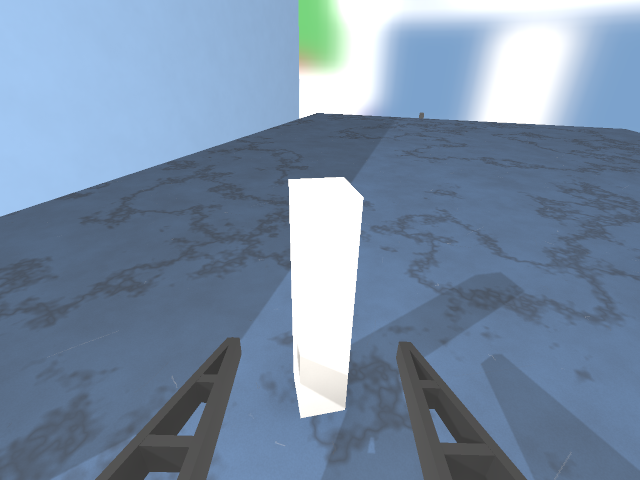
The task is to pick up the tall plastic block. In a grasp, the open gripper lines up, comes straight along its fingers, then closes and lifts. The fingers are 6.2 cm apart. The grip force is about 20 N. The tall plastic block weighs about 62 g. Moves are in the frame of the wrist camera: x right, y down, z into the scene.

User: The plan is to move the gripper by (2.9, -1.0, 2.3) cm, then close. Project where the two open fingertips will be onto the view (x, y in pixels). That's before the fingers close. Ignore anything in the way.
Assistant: (314, 307) and (447, 310)

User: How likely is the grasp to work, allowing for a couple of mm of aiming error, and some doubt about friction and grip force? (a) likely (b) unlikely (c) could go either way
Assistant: b

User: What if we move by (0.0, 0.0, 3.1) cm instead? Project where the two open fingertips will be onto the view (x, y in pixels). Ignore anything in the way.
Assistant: (256, 324) and (382, 328)

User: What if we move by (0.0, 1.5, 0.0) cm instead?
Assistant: (240, 382) and (397, 386)

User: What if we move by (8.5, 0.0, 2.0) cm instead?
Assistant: (436, 331) and (571, 334)

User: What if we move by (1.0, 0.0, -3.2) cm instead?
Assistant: (246, 382) and (457, 387)

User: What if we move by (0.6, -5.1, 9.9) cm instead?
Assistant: (284, 227) and (371, 229)

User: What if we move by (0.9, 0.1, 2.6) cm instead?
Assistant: (273, 329) and (404, 333)

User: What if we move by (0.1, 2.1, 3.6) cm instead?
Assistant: (261, 362) and (382, 365)
